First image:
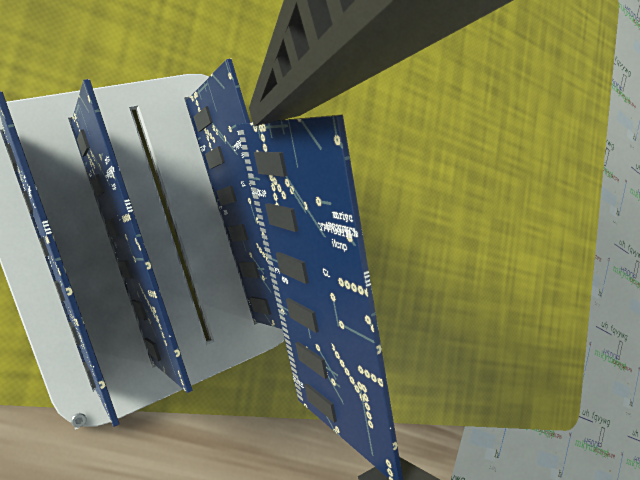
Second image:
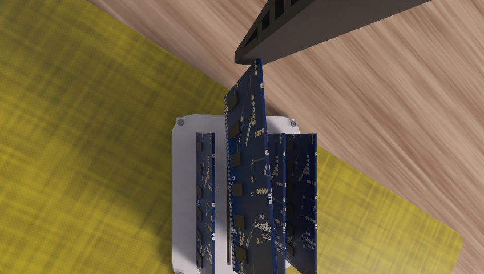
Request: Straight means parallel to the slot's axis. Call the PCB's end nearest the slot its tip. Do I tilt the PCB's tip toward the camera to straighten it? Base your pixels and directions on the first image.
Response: No.
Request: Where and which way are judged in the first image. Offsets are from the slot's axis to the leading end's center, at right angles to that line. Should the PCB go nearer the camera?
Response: Yes
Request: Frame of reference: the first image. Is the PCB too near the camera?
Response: No
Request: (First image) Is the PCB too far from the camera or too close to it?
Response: Too far from the camera, by 17.1 mm.
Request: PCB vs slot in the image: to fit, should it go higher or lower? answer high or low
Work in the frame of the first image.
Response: high
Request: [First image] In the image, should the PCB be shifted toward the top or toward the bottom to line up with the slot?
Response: Toward the top
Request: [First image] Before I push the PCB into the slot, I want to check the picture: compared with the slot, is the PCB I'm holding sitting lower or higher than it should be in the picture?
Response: lower
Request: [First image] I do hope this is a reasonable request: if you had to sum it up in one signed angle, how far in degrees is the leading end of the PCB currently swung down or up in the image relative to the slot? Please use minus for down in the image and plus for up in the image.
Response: +11°
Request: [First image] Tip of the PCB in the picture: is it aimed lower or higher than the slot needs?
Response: higher
